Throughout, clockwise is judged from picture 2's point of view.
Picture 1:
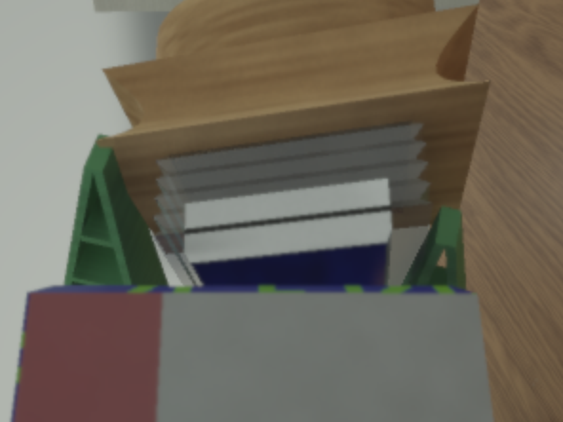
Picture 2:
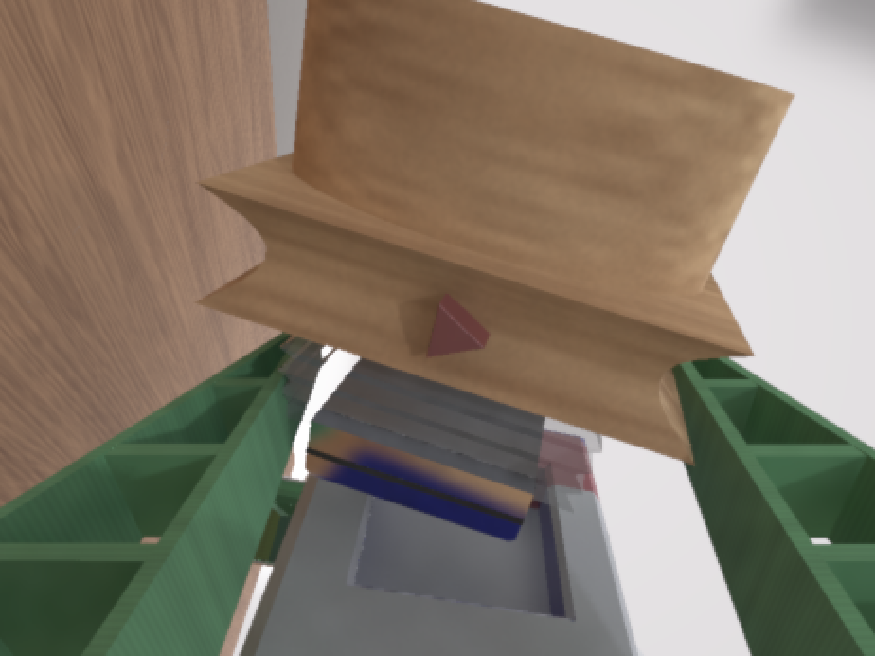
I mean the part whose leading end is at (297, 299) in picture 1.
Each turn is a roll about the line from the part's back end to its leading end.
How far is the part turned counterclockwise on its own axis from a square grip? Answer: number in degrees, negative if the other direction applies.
-11
